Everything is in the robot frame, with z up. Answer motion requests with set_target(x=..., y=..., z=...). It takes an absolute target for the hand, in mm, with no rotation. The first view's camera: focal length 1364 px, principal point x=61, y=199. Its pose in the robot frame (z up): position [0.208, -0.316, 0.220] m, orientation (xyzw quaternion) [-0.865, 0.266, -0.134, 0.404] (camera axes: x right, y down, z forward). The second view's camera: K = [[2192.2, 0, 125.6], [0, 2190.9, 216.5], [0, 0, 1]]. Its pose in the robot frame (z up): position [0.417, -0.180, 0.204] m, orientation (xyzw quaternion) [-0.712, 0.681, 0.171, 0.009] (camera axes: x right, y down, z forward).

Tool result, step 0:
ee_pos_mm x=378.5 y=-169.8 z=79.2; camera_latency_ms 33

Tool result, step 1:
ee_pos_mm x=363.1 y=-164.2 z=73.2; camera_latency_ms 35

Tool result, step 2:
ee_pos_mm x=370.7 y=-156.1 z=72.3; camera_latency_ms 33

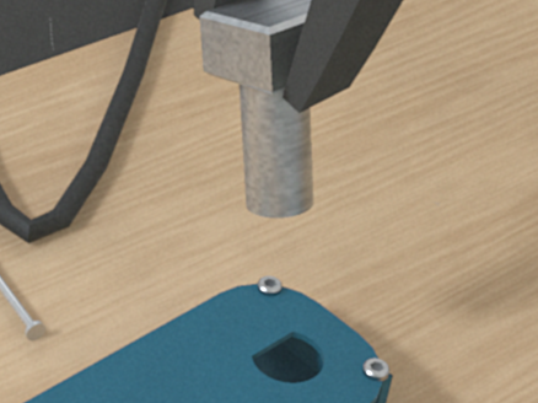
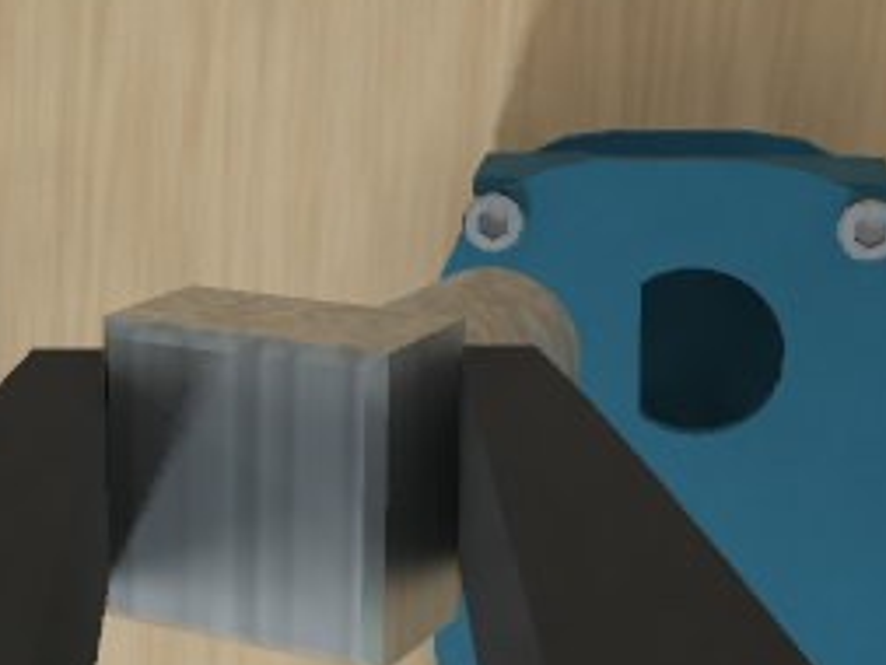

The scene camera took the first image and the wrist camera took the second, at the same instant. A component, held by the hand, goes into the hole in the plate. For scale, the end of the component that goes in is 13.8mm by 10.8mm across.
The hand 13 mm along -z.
set_target(x=370.7, y=-156.1, z=59.3)

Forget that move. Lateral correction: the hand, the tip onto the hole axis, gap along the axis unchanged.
set_target(x=364.2, y=-170.9, z=72.3)
